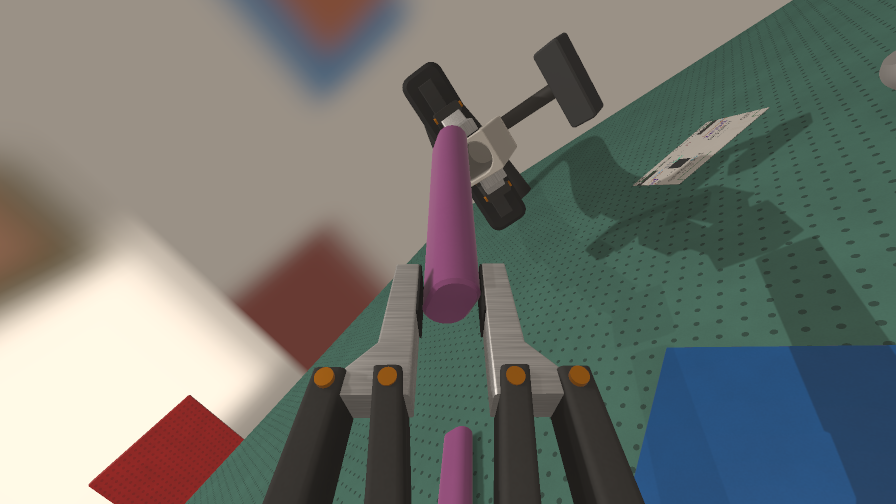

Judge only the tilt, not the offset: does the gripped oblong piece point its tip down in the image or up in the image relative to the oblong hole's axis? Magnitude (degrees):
13 degrees up
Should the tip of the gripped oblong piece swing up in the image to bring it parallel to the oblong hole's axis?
No
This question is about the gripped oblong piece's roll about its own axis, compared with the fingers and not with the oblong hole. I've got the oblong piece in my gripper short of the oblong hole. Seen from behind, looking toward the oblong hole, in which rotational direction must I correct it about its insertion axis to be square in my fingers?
Counter-clockwise
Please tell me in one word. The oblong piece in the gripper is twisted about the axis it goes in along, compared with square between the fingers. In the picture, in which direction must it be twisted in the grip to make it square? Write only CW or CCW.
CCW
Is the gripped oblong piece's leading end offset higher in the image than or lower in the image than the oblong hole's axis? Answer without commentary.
Higher
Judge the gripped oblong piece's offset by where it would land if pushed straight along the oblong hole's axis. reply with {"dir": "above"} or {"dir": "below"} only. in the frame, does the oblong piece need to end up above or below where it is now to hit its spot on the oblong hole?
{"dir": "below"}
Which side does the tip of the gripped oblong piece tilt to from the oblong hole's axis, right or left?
Left
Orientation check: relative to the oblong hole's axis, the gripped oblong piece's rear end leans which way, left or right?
Right
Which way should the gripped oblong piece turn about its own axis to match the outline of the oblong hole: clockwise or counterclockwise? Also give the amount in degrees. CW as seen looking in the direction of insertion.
31 degrees clockwise
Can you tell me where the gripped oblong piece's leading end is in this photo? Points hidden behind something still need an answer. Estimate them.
(449, 145)
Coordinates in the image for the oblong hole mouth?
(469, 163)
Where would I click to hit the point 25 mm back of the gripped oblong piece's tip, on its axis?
(449, 169)
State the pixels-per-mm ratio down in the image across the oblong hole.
1.7
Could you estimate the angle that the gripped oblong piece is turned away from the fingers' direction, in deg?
0
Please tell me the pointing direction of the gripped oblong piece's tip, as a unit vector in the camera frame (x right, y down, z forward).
[0.00, -0.71, 0.71]
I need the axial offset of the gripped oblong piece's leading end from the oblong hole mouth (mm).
10
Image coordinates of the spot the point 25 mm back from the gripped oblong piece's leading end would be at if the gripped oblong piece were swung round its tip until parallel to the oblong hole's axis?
(432, 157)
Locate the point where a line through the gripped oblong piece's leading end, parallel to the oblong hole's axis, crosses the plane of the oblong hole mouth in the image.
(455, 141)
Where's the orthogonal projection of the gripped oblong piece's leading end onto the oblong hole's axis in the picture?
(464, 168)
